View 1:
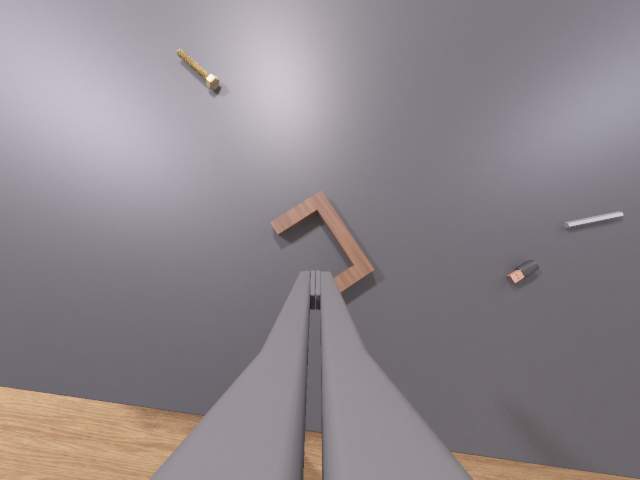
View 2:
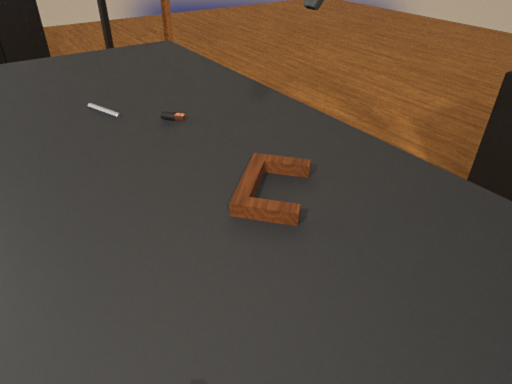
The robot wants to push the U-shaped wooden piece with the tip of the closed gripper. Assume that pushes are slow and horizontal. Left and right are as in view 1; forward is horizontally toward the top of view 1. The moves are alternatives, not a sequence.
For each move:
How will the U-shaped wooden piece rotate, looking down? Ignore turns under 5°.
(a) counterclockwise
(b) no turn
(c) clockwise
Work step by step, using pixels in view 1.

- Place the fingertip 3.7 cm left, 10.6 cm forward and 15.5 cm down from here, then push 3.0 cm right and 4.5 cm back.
Center of mass: (328, 242)
Path: (280, 169) to (308, 212)
The line of the push goes through the center of mass.
That leaves almost no lever to turn it.
Answer: b

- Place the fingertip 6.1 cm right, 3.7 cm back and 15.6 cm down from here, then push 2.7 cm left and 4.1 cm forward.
Center of mass: (328, 242)
Path: (377, 309) to (349, 267)
Looking along the push, its line passes 0.3 cm right of the center of mass.
That leaves almost no lever to turn it.
Answer: b

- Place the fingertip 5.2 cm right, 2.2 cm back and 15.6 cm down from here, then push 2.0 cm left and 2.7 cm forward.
Center of mass: (328, 242)
Path: (368, 294) to (348, 266)
Looking along the push, its line passes 0.1 cm right of the center of mass.
That leaves almost no lever to turn it.
Answer: b

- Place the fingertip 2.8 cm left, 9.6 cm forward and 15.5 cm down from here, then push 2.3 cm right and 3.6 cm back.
Center of mass: (328, 242)
Path: (288, 179) to (311, 213)
Looking along the push, its line passes 0.1 cm left of the center of mass.
That leaves almost no lever to turn it.
Answer: b
